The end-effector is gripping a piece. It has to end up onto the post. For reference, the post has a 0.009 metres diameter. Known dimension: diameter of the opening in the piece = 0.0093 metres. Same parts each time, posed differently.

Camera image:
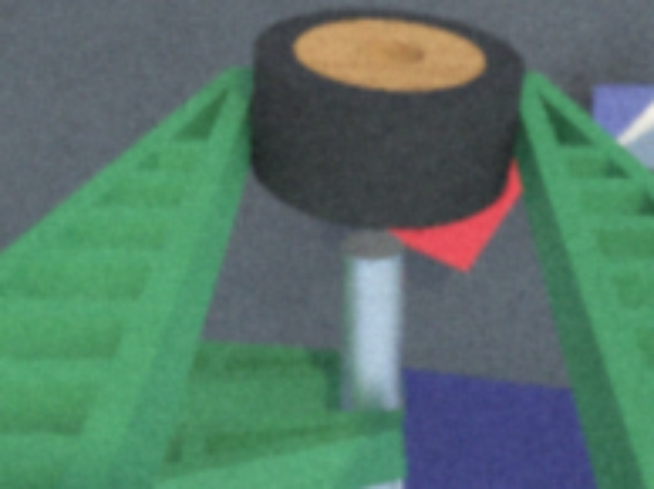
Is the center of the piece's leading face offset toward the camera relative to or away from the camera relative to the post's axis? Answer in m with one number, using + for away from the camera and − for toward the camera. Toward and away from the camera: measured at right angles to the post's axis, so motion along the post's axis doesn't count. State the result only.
+0.0015
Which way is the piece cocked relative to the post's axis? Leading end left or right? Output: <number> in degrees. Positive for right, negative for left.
-4
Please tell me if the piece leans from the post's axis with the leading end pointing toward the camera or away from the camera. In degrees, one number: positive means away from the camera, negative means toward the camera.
+3
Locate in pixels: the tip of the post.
[372, 244]

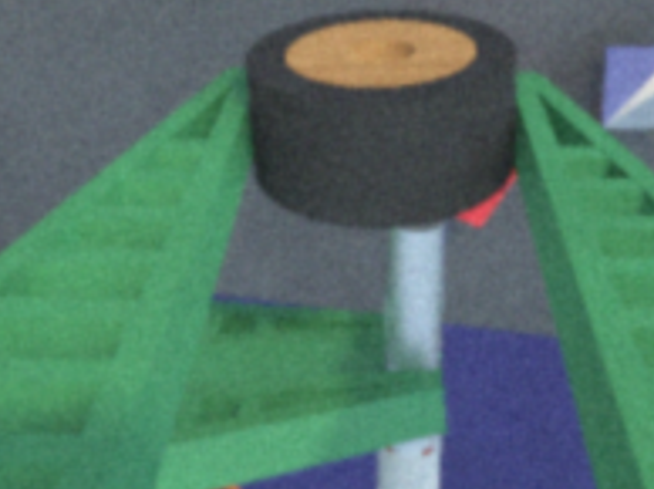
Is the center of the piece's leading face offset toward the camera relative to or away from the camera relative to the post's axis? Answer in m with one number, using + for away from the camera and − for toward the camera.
-0.0083
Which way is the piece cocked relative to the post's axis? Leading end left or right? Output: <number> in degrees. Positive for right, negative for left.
+3
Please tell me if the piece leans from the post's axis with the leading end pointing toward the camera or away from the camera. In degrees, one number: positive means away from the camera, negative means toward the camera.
-1
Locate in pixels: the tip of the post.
[416, 217]
